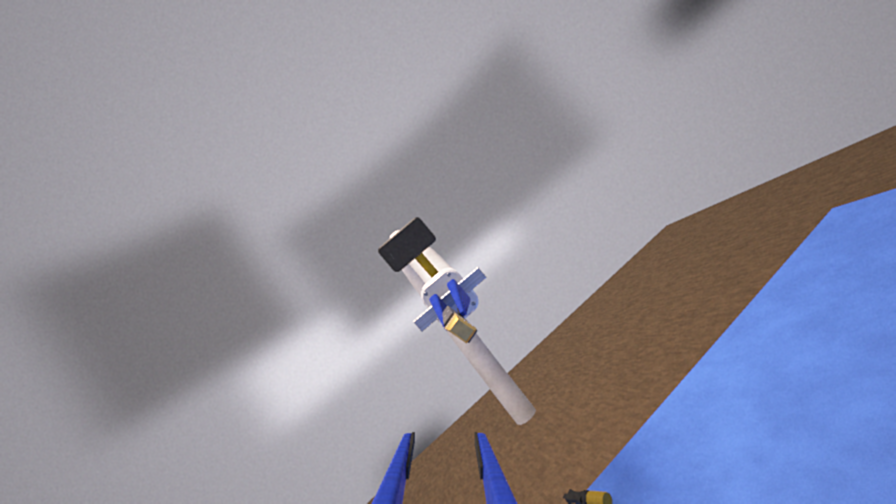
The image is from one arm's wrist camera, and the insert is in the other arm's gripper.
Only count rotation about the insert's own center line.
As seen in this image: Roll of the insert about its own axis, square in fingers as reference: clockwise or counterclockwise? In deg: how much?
15° counterclockwise
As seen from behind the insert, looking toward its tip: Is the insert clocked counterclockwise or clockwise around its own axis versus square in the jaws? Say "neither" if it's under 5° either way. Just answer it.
clockwise
